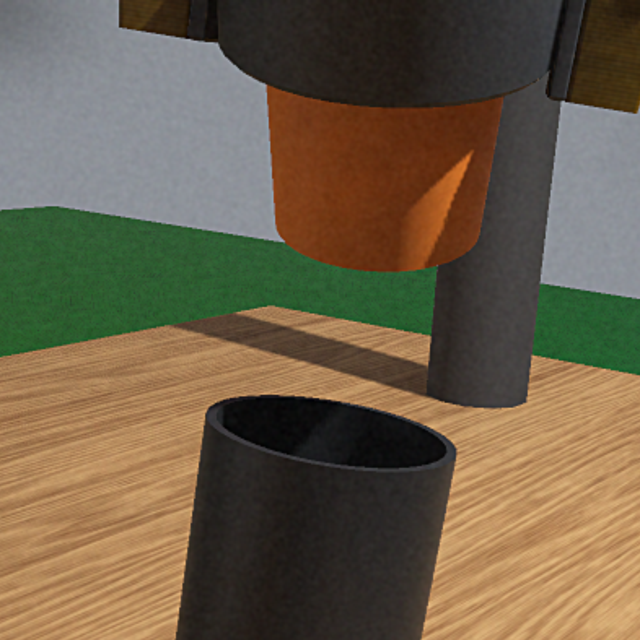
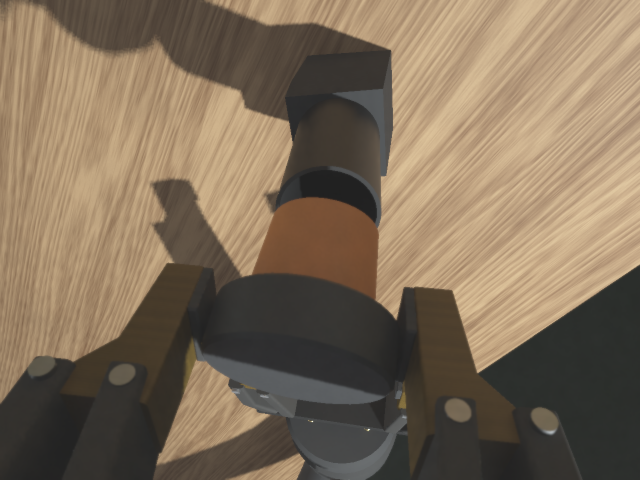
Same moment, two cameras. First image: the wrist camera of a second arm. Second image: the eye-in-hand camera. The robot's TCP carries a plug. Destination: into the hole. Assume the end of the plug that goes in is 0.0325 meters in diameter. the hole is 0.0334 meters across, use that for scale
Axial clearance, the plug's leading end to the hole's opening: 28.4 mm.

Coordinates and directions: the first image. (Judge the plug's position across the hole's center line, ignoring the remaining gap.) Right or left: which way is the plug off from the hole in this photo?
It's off to the right.
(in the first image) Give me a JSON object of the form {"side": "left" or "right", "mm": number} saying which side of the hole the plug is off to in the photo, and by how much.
{"side": "right", "mm": 1.6}
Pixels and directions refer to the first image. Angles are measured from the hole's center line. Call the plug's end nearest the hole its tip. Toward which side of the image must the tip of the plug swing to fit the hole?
Left
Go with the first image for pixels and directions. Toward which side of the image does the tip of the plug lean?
Right
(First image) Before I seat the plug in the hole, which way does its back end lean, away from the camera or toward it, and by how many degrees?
Toward the camera, by 19 degrees.
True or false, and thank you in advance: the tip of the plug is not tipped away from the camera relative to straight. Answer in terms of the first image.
False
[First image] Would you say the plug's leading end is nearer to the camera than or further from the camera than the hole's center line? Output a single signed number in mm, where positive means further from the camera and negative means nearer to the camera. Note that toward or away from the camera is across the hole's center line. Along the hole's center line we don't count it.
13.3
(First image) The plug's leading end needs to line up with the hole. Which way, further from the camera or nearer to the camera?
nearer
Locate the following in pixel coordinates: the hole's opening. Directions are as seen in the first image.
(332, 430)
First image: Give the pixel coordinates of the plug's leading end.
(377, 224)
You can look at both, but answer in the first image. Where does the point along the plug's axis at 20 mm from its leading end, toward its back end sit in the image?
(384, 91)
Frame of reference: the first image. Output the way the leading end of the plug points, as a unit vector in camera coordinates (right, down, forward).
[-0.03, 0.80, 0.59]
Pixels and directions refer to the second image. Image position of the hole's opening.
(328, 212)
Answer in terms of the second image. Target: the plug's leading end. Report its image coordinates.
(325, 231)
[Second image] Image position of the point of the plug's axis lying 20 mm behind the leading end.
(311, 295)
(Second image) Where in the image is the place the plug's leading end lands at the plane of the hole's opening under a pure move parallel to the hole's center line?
(332, 179)
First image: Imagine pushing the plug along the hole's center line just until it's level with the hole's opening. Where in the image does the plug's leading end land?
(346, 410)
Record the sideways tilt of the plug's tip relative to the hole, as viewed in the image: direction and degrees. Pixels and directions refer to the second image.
Right, 3°
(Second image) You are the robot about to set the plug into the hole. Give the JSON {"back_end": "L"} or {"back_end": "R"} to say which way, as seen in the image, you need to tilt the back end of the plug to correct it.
{"back_end": "R"}
